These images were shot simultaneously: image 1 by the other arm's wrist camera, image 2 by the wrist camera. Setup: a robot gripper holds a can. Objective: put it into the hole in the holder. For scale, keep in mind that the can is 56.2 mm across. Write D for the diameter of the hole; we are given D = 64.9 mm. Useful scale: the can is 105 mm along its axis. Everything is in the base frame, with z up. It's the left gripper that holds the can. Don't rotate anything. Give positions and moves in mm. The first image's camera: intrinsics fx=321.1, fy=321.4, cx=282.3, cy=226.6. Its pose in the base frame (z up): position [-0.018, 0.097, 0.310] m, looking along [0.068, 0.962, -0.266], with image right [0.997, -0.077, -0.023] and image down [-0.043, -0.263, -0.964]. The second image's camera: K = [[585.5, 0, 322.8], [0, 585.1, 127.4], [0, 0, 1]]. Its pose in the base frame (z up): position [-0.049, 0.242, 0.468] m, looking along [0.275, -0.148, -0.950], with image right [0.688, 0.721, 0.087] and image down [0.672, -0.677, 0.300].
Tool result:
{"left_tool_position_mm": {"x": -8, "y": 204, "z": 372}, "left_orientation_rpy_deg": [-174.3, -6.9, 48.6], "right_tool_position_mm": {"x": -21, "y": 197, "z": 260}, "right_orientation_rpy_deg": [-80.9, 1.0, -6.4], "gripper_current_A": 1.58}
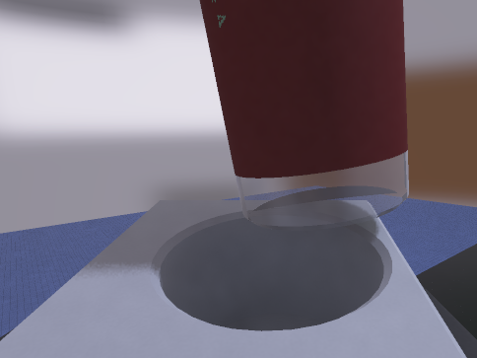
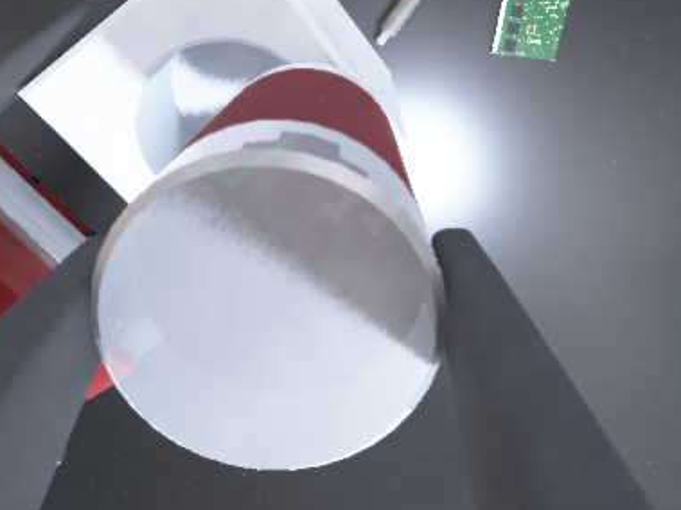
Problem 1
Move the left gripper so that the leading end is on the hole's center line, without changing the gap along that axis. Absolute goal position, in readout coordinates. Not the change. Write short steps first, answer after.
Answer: Now at {"x": -8, "y": 204, "z": 372}
Move by {"x": -19, "y": -19, "z": -3}
x: -8 - 19 = -27
y: 204 - 19 = 185
z: 372 - 3 = 369
Final answer: {"x": -27, "y": 185, "z": 369}
